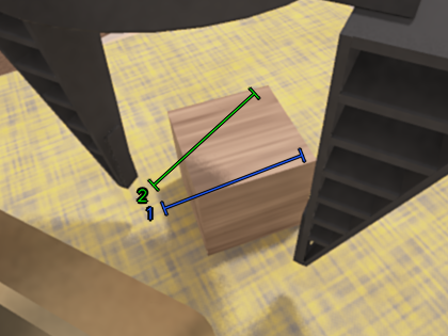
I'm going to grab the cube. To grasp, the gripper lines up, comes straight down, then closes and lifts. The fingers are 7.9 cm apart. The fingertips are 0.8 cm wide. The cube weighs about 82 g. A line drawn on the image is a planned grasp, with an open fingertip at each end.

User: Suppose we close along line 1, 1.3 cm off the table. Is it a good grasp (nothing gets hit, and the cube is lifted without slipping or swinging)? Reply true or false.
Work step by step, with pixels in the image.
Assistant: Open fingertips: [164, 208] and [302, 155]
Way in: clear.
The fingers overlap it by 3.8 cm from their tips.
Width at the pads: 5.1 cm
Once gripped, the pads press on it about 5° from head-on.
Weight: about 82 g
Center of mass: [238, 169], 0.3 cm horizontally from the middle of where it's gripped
The pads can hold that.
Answer: true
